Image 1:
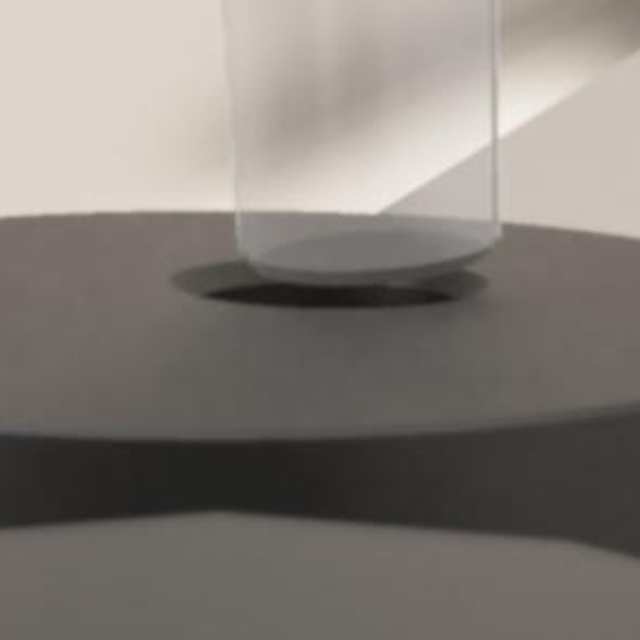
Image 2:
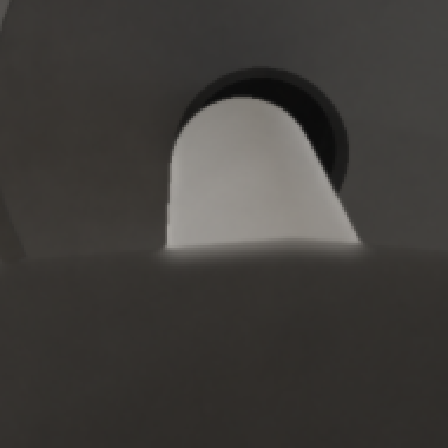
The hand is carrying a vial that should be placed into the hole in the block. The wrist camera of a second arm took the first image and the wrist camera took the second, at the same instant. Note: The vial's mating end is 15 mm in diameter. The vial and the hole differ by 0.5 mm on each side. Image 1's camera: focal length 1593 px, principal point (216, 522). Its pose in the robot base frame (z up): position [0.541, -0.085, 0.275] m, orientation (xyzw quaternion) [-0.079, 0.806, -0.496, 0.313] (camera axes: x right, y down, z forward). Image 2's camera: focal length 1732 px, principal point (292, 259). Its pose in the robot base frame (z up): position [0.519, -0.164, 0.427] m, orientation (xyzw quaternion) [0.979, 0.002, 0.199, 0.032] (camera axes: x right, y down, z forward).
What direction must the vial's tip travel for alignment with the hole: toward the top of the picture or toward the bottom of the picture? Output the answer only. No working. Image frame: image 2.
up
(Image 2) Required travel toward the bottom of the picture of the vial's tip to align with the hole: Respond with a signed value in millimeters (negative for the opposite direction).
-1
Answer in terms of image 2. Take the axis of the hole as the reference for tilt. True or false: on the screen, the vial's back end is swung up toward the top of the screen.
True
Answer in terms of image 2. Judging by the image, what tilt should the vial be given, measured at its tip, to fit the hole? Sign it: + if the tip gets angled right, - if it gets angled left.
2°
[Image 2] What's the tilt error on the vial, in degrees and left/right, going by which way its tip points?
2° left
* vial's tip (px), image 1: (369, 256)
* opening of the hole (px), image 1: (328, 280)
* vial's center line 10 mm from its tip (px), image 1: (361, 78)
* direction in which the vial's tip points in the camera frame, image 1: [0.08, 0.92, 0.38]
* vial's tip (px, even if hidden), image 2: (242, 167)
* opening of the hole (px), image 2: (261, 153)
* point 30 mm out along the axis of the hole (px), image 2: (263, 234)
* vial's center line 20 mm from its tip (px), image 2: (248, 198)
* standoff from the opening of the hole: 1 mm
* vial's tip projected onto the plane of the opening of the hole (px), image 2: (242, 163)
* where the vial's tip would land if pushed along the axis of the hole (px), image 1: (368, 280)
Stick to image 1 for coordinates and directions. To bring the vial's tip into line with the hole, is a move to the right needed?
no
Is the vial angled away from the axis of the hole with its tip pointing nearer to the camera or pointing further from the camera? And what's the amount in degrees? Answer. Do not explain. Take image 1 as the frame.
5 degrees further
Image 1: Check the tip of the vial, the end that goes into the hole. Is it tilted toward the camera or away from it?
Away from it
